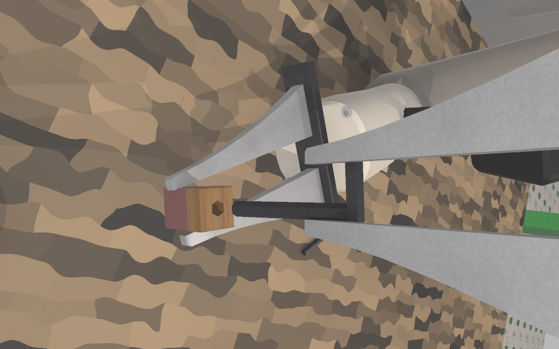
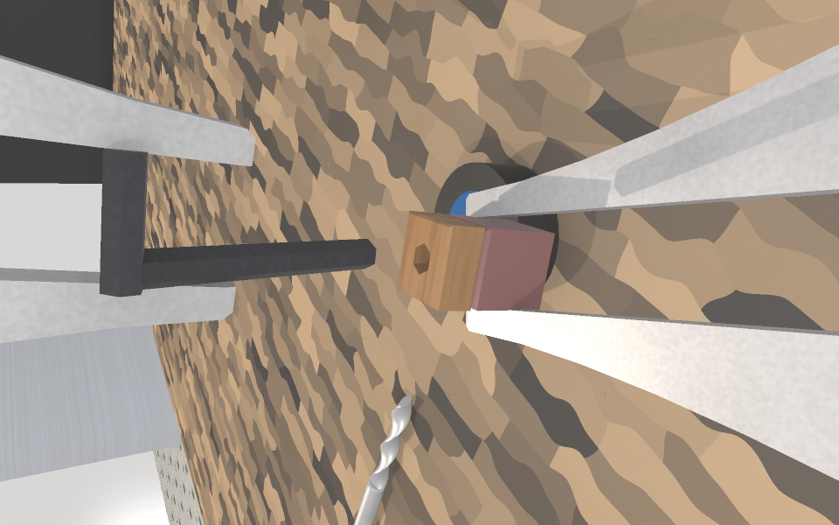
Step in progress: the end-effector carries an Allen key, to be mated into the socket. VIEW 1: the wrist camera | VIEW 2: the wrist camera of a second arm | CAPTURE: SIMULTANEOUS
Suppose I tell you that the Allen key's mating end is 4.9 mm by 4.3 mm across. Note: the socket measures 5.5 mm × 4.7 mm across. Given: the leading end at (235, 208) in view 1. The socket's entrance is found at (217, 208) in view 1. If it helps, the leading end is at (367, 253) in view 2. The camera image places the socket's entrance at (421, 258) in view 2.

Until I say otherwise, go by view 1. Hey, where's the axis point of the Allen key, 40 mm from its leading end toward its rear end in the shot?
(359, 212)
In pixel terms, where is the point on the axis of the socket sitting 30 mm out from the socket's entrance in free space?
(282, 211)
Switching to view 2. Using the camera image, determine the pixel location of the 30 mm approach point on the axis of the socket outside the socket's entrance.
(245, 251)
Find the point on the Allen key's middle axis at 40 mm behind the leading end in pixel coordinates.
(111, 271)
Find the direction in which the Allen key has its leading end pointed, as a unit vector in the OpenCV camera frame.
[0.66, -0.06, 0.75]
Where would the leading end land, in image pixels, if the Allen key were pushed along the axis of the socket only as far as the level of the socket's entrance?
(419, 256)
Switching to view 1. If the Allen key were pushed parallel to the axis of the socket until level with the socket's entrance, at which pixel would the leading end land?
(216, 207)
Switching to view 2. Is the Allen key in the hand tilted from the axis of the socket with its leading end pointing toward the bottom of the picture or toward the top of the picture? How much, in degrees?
Up, 4.7°
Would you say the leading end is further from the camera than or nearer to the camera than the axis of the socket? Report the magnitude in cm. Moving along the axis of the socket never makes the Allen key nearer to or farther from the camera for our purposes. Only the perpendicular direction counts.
Further, 0.06 cm
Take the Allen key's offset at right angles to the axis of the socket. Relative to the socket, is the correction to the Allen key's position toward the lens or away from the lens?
Toward the lens
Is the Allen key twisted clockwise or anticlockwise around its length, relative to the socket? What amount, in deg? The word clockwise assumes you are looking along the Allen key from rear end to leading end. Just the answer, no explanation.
Anticlockwise, 1.9°
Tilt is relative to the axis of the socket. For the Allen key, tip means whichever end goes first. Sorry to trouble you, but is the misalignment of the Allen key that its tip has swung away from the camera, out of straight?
Yes
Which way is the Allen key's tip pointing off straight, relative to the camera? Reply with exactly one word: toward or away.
away
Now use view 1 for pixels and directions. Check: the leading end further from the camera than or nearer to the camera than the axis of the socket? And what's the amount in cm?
Nearer, 0.08 cm
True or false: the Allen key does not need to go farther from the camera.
False
